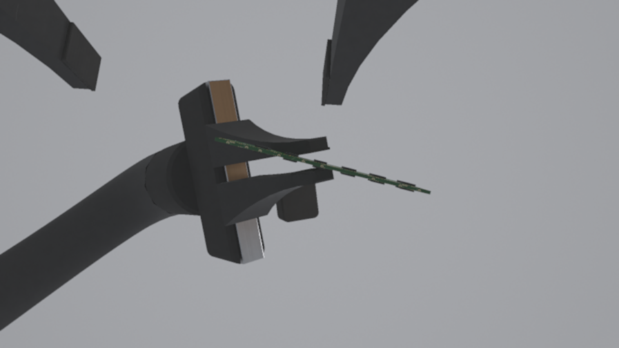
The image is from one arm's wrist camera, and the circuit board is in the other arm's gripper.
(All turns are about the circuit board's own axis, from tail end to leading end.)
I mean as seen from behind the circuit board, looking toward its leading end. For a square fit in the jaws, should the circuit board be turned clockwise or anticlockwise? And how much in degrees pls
25 degrees clockwise
